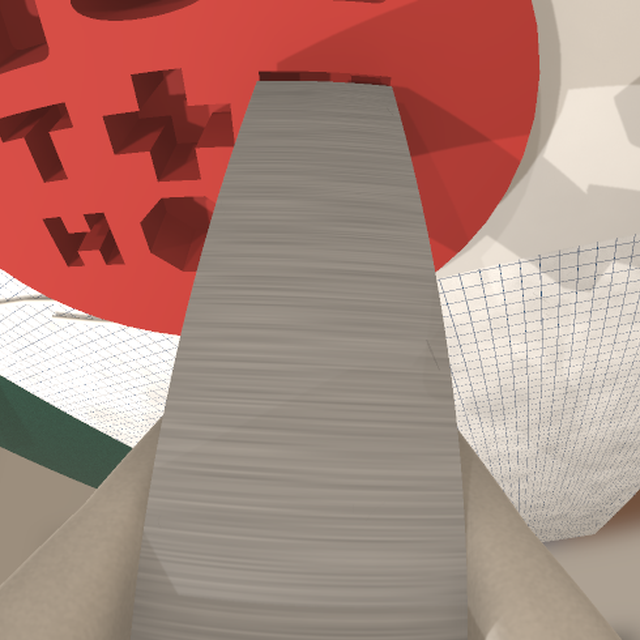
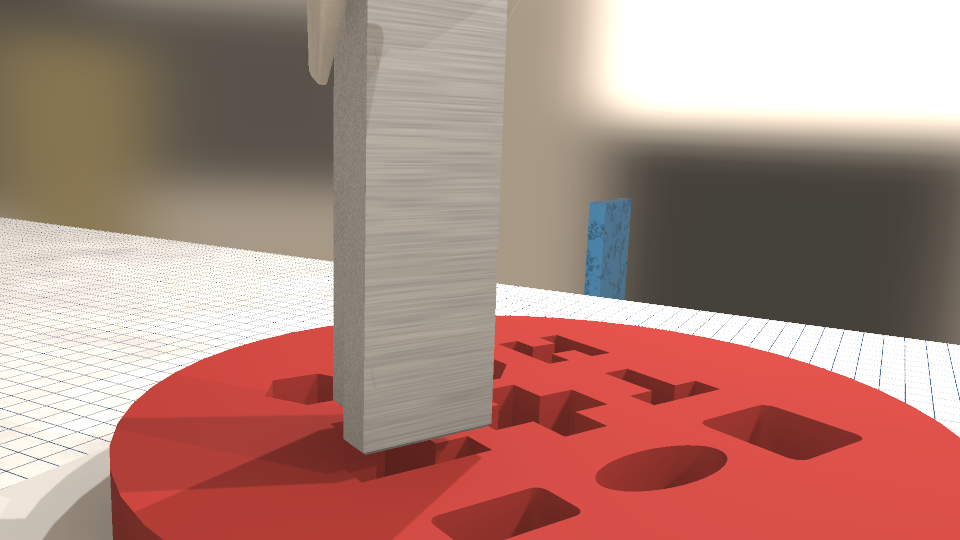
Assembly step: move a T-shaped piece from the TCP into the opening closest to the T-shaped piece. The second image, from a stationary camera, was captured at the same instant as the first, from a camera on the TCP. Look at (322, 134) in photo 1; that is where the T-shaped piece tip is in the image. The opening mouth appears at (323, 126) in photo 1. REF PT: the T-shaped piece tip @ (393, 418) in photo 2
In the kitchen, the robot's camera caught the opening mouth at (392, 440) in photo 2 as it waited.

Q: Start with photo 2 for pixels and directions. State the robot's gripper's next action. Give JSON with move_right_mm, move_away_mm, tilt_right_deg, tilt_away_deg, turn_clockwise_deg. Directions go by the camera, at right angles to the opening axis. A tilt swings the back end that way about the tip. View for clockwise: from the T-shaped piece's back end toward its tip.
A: {"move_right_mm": -0.1, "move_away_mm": 0.2, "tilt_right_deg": 0, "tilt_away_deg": 0, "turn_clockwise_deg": 0}
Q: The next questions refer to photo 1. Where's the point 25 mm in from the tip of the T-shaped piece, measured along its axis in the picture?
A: (321, 174)
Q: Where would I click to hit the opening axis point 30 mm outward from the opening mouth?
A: (320, 171)
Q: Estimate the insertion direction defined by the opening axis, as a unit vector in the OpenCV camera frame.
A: [0.06, -0.88, 0.47]
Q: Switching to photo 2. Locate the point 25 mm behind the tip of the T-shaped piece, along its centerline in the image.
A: (394, 335)
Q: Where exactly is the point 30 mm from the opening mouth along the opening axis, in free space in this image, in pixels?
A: (394, 341)
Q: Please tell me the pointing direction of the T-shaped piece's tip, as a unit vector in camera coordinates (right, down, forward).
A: [-0.03, 0.98, 0.17]
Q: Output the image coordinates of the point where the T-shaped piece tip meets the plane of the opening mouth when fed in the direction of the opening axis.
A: (392, 440)
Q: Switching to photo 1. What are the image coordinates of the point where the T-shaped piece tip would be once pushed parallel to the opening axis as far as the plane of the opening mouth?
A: (323, 125)
